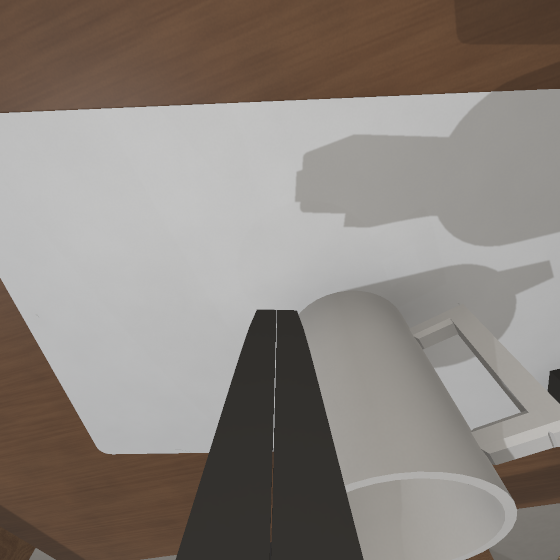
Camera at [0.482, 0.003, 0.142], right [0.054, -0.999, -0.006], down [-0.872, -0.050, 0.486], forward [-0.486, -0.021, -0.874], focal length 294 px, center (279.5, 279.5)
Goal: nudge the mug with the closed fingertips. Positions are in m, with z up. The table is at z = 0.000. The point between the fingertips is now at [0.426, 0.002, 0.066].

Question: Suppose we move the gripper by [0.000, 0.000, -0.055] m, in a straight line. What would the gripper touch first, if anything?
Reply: Nothing

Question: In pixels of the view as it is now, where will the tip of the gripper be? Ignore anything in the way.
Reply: [278, 251]

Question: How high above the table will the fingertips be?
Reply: 0.012 m
